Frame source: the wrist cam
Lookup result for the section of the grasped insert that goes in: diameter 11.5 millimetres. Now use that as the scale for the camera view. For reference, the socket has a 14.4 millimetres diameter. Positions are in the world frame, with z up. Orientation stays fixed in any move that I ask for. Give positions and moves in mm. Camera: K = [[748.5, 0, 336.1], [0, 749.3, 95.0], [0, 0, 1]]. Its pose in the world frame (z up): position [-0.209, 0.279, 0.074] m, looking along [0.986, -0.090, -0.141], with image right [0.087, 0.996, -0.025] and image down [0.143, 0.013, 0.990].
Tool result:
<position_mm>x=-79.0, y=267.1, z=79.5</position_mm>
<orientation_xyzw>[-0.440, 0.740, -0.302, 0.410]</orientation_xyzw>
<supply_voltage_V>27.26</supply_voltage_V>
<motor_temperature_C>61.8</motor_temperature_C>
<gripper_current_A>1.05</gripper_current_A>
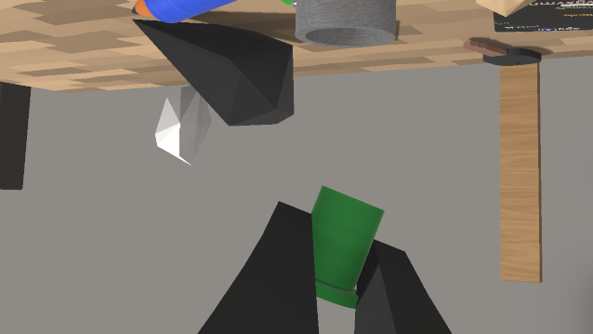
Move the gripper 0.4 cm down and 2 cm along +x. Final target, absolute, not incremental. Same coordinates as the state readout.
x=-59.0, y=267.1, z=75.5

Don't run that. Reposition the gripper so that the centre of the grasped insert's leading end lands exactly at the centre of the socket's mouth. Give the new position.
x=-76.6, y=264.9, z=51.1
